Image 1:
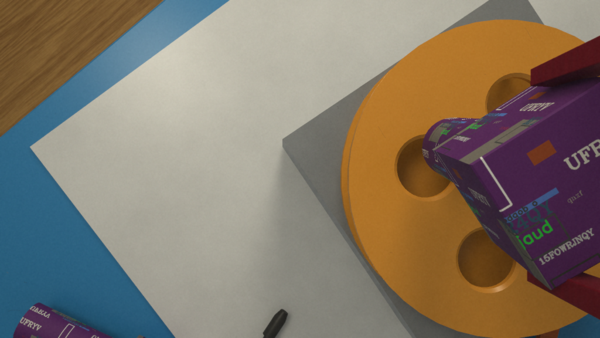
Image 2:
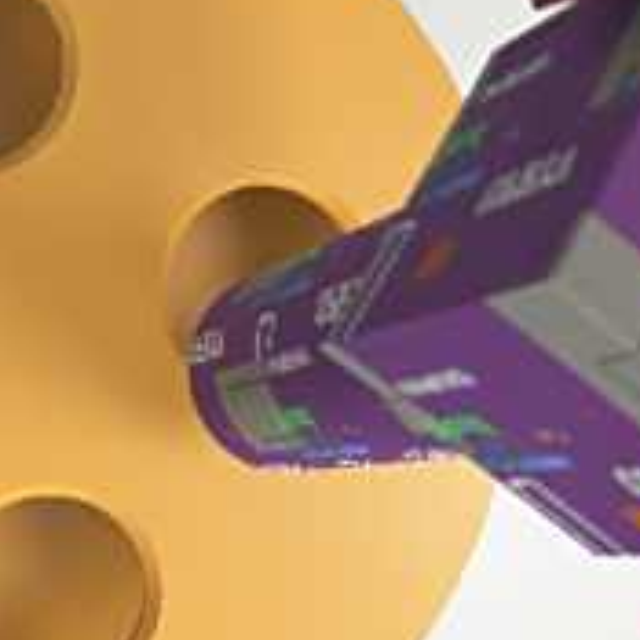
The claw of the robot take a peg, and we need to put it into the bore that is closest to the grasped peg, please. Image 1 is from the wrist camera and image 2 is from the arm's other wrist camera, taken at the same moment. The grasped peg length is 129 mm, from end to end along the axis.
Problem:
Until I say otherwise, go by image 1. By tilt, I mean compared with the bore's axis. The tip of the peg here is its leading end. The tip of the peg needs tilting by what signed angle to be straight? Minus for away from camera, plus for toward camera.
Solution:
+7°
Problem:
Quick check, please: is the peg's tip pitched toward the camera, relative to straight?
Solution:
No
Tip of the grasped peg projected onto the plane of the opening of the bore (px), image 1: [440, 148]
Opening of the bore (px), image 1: [427, 167]
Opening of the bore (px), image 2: [269, 287]
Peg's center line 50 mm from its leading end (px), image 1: [481, 156]
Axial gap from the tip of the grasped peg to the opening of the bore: 18.3 mm
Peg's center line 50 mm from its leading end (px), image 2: [421, 335]
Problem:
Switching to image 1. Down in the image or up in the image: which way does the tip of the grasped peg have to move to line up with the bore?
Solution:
Down
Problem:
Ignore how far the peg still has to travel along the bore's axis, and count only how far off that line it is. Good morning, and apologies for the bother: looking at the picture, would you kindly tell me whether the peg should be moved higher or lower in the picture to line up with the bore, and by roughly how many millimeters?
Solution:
Lower, by 10.2 mm
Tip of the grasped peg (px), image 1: [452, 147]
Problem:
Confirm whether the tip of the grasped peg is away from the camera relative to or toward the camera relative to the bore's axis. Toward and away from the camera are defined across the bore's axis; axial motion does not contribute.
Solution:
Away
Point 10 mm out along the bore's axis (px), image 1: [433, 167]
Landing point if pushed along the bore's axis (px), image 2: [251, 363]
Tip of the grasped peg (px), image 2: [283, 371]
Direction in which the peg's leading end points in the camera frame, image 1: [0.08, -0.12, 0.99]
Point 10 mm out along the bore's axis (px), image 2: [287, 288]
